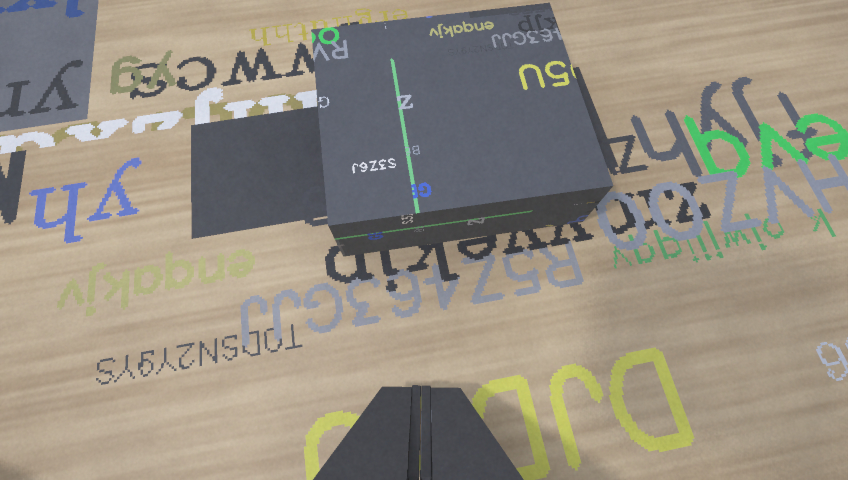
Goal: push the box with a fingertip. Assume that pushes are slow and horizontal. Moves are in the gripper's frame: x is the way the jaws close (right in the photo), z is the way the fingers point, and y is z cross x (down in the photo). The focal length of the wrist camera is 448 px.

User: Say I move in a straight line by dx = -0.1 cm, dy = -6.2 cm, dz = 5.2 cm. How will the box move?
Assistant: It slides, and turns clockwise by about 15° (seen from above).
